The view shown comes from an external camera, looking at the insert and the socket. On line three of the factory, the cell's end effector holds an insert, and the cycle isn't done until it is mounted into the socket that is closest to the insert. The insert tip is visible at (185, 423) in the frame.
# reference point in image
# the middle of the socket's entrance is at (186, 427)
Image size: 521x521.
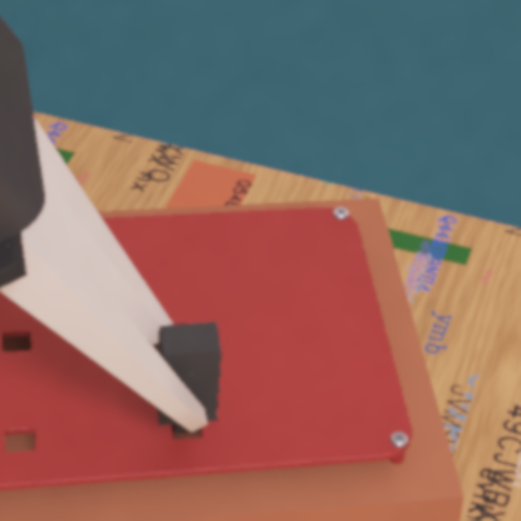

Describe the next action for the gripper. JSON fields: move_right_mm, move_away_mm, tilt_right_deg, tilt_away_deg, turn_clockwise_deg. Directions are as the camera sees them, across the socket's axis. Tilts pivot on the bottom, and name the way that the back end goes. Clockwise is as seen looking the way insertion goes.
{"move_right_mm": 0.3, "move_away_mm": -0.1, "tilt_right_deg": 0, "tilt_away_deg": 7, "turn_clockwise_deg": 0}
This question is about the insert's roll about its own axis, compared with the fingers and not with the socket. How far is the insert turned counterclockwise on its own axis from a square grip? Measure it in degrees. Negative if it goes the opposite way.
-4
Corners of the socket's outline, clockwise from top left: (170, 418), (199, 416), (202, 437), (173, 439)
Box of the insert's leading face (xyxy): [172, 412, 199, 433]
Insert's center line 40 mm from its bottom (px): (190, 340)
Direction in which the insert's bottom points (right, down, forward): [-0.11, 0.75, 0.65]
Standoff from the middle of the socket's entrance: 2.0 mm
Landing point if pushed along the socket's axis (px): (185, 427)
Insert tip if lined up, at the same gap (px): (186, 423)
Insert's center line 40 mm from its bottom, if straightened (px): (190, 329)
